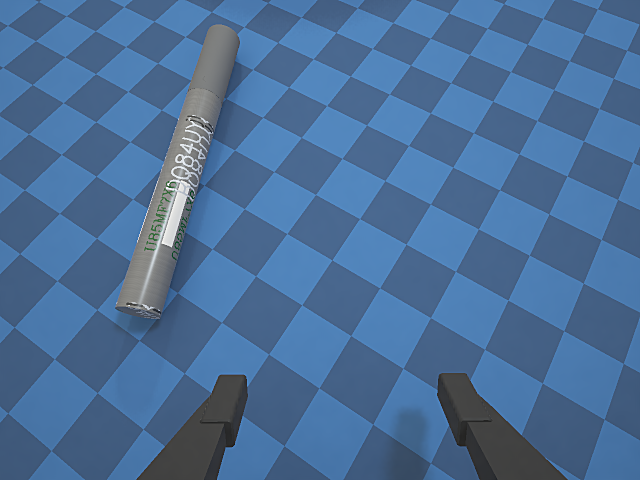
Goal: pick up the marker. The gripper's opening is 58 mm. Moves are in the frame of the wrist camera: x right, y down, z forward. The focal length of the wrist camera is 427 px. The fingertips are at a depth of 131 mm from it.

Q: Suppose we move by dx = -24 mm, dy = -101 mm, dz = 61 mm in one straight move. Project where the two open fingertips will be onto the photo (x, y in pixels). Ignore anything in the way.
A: (216, 114) and (345, 112)

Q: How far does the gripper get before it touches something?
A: About 97 mm
